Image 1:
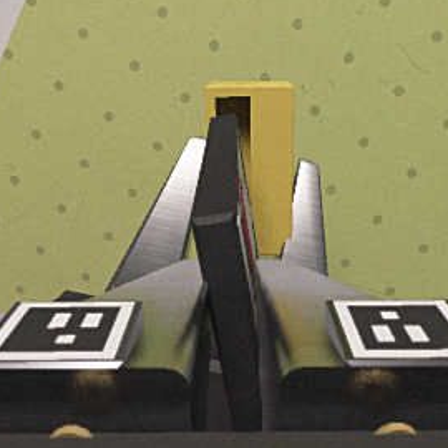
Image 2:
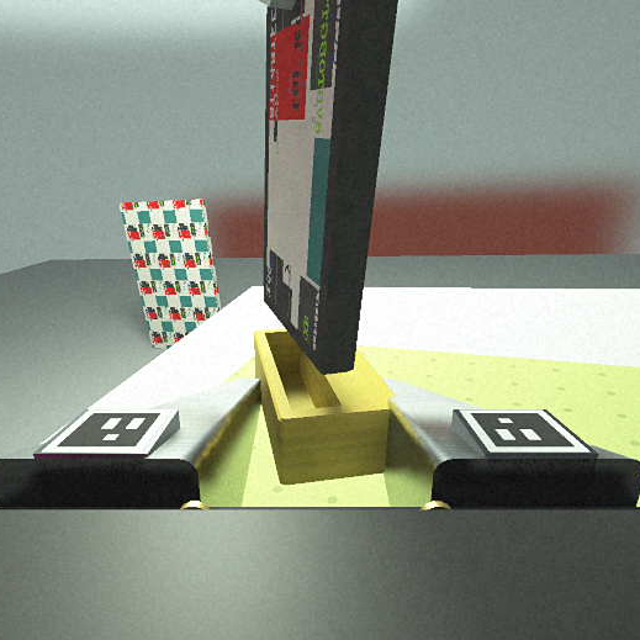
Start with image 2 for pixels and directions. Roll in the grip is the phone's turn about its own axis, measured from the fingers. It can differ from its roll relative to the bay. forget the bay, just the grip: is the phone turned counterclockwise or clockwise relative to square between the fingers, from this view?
counterclockwise

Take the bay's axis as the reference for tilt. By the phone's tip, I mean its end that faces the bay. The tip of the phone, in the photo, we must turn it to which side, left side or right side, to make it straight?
right

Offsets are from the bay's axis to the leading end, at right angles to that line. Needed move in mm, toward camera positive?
-2.3 mm

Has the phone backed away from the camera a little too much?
No

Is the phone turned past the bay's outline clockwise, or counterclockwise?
counterclockwise

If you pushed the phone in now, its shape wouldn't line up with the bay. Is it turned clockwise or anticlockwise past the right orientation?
It's turned anticlockwise past it.

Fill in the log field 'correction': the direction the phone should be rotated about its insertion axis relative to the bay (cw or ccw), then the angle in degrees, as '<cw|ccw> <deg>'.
cw 8

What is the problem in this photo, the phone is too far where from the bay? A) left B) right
B

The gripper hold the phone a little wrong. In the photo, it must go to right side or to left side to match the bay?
Left side

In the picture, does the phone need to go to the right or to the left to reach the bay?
It needs to go to the left.

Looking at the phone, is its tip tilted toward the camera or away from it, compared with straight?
away

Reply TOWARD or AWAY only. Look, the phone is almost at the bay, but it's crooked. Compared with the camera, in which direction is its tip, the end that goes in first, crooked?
AWAY

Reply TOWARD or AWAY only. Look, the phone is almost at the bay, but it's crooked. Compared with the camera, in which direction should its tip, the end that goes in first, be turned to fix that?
TOWARD
